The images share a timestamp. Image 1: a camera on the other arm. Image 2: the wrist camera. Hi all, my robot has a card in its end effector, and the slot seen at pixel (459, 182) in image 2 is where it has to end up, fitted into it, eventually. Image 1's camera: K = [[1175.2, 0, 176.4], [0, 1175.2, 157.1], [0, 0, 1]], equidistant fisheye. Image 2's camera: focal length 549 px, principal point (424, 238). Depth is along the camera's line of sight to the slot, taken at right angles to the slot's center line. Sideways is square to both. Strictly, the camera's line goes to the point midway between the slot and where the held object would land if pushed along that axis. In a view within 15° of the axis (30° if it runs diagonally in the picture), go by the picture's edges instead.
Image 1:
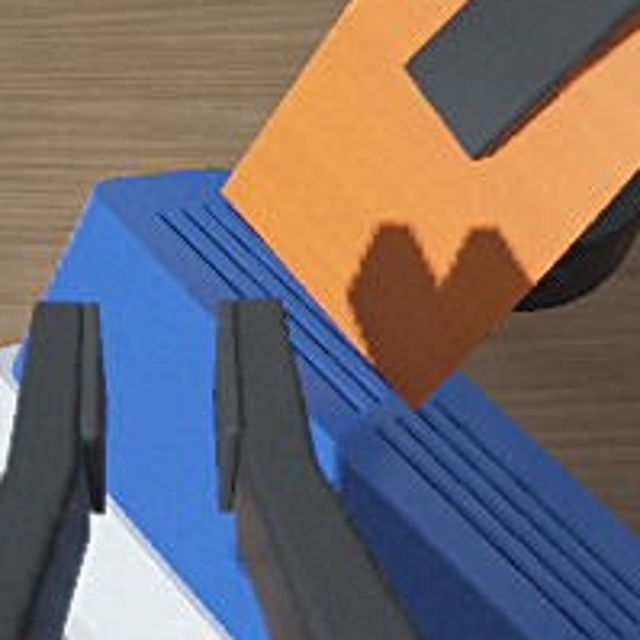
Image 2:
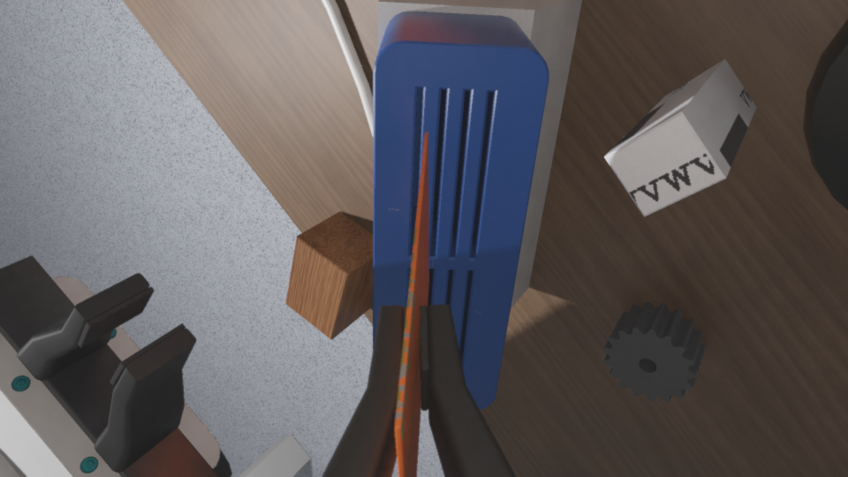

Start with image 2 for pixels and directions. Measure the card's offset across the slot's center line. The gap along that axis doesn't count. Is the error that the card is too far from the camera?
Yes
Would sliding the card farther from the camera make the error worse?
Yes
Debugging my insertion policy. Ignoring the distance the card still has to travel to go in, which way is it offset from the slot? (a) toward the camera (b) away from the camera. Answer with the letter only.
b
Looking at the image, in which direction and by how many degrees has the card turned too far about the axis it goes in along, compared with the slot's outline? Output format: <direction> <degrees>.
counterclockwise 3
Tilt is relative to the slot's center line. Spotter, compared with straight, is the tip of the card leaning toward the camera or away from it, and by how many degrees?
Toward the camera, 8°
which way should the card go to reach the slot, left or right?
right
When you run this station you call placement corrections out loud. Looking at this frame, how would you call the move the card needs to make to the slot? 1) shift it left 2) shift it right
2
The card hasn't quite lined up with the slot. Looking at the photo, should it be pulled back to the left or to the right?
It should be pulled back to the right.
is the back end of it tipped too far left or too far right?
left
